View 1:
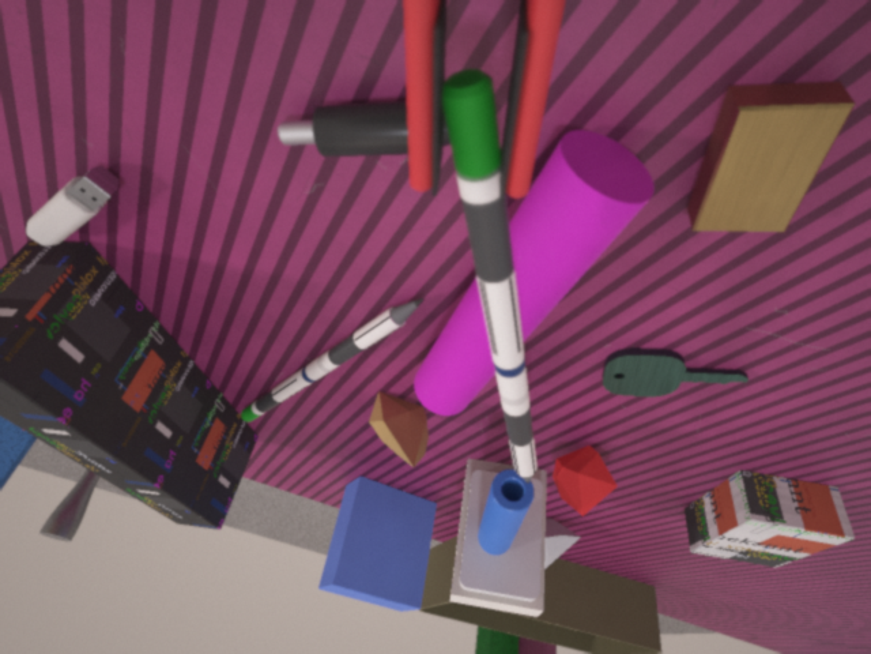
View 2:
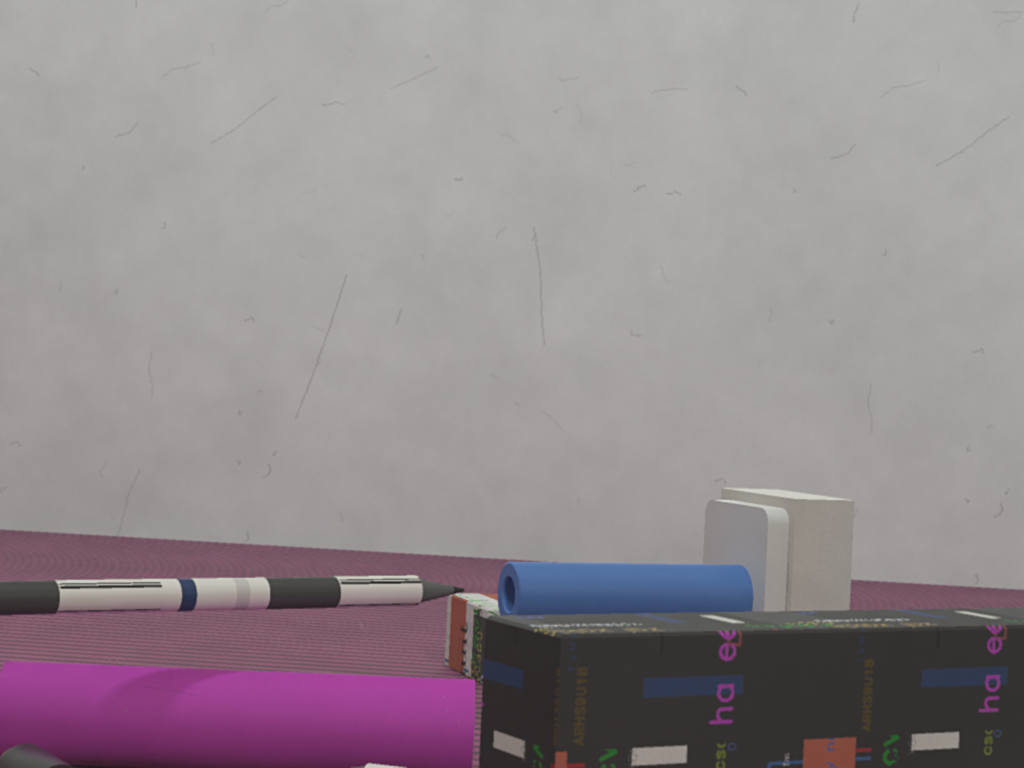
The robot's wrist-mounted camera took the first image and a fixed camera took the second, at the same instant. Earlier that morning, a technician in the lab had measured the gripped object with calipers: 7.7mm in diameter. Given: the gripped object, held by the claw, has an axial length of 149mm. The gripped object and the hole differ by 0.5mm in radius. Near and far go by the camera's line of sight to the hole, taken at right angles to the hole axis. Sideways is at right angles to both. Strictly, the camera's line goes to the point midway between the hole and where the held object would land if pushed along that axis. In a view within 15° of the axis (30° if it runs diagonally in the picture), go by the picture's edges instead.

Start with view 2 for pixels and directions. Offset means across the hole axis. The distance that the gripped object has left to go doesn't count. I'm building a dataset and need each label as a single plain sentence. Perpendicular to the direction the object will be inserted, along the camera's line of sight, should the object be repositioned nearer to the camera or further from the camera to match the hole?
It should be repositioned nearer to the camera.
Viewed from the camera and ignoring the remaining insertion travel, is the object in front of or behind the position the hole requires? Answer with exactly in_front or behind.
behind
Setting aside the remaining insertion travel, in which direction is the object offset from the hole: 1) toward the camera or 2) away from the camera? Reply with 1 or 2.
2
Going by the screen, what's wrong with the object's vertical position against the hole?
It's high
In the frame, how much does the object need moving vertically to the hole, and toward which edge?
1.0 mm, toward the bottom edge
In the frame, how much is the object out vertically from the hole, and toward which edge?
1.0 mm, toward the top edge
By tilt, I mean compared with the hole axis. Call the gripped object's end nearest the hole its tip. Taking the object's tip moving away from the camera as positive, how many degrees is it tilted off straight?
12°
